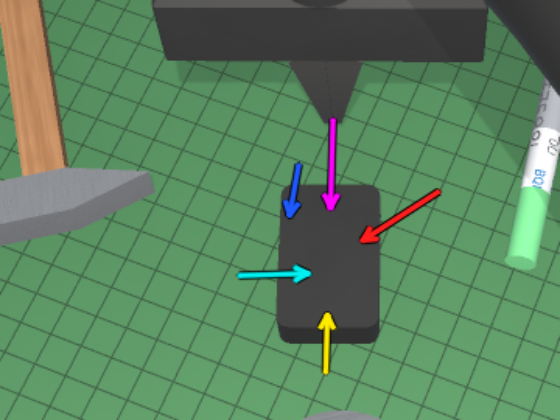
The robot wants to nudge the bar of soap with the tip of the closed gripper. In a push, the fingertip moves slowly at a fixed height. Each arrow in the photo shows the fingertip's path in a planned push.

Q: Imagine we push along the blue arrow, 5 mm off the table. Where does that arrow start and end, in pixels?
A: From (298, 165) to (289, 215)

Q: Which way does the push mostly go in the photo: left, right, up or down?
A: down

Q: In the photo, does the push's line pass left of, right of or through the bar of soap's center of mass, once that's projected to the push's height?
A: Left of it

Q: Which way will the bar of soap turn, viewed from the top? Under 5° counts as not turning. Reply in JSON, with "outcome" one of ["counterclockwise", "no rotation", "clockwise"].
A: {"outcome": "counterclockwise"}
